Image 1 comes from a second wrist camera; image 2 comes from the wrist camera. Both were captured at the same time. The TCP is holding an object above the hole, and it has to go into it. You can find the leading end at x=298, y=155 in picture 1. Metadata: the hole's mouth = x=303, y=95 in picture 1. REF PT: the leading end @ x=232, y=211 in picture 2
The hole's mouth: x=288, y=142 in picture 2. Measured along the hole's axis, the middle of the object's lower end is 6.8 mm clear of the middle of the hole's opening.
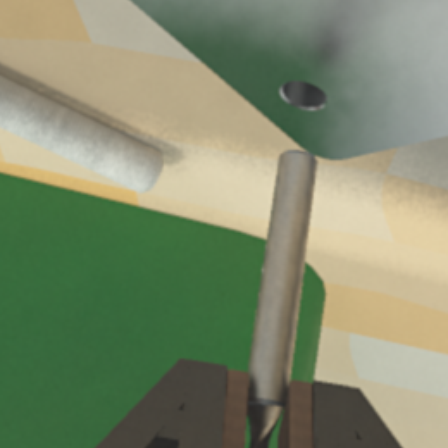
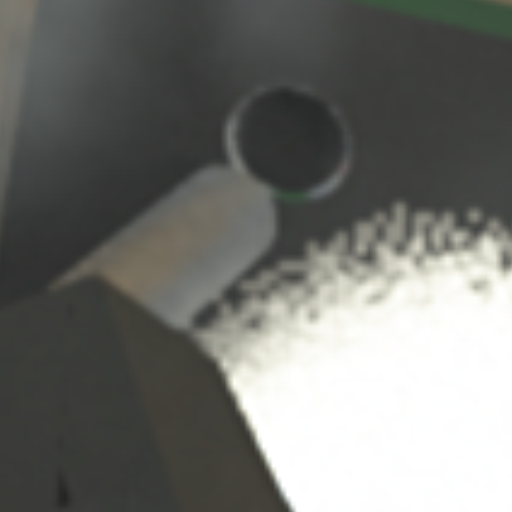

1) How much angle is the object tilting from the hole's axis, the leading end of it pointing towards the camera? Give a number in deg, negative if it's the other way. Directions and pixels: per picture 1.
+11
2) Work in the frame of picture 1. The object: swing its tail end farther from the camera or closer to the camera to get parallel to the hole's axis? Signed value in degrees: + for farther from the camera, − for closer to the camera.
-11
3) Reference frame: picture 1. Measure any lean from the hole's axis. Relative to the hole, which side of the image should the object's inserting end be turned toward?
Right
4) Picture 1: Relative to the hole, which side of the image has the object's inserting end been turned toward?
Left
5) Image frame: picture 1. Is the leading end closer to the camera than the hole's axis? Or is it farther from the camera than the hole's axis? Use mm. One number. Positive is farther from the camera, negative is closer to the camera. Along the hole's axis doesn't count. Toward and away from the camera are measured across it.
+0.6
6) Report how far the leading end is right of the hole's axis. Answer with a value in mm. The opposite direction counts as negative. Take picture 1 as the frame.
+1.2
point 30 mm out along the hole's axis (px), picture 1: x=225, y=369
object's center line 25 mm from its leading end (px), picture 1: x=263, y=414
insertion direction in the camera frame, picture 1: [0.25, -0.74, 0.62]
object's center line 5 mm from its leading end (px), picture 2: x=184, y=250
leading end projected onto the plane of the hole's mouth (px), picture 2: x=257, y=143
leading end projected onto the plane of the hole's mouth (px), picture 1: x=313, y=101
